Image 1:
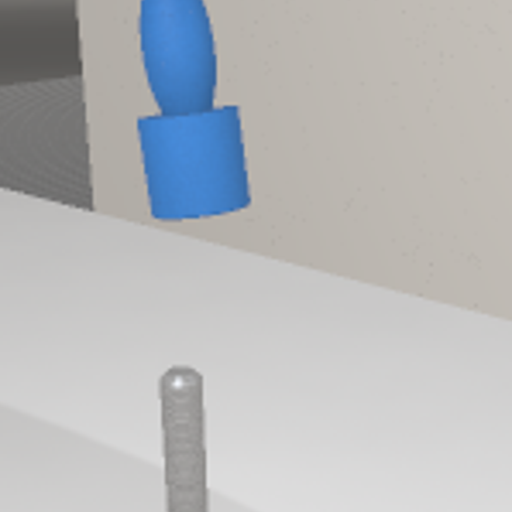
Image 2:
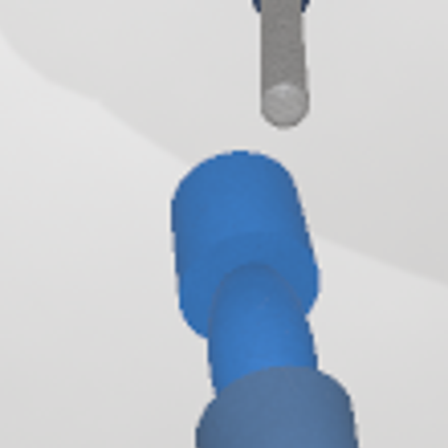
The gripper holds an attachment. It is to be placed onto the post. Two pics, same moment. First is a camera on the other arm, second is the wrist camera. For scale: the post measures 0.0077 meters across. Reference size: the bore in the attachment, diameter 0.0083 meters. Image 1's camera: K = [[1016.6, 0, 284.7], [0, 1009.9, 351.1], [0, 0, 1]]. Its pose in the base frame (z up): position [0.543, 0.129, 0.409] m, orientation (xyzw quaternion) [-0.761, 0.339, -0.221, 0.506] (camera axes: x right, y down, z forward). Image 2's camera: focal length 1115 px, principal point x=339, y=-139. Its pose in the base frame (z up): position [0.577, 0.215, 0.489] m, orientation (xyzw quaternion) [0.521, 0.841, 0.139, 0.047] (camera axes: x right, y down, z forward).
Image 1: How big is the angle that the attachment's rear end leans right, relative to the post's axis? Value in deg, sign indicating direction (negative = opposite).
-6
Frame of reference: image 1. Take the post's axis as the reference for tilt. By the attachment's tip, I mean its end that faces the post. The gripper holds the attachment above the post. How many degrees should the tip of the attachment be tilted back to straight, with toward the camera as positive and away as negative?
-7°
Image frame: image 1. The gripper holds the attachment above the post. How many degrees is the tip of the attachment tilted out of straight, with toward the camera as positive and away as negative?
+7°
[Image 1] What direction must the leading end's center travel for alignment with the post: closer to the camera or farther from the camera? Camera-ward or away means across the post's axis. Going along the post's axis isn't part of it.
farther
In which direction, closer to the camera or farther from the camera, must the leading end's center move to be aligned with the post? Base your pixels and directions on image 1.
farther
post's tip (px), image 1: x=180, y=371
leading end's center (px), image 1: x=201, y=210
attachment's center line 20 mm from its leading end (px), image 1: x=183, y=83
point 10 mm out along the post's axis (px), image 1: x=177, y=319
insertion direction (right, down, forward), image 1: [0.01, 0.92, 0.39]
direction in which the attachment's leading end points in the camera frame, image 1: [0.12, 0.95, 0.28]
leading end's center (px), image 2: x=234, y=204
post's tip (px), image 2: x=285, y=110
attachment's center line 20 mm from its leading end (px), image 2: x=255, y=319
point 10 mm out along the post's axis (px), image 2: x=286, y=144
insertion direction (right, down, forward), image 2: [-0.07, -0.28, 0.96]
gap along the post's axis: 31 mm
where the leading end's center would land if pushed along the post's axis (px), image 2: x=239, y=85
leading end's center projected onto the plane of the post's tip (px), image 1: x=208, y=385
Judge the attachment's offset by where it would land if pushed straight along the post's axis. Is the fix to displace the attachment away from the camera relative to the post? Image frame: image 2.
Yes
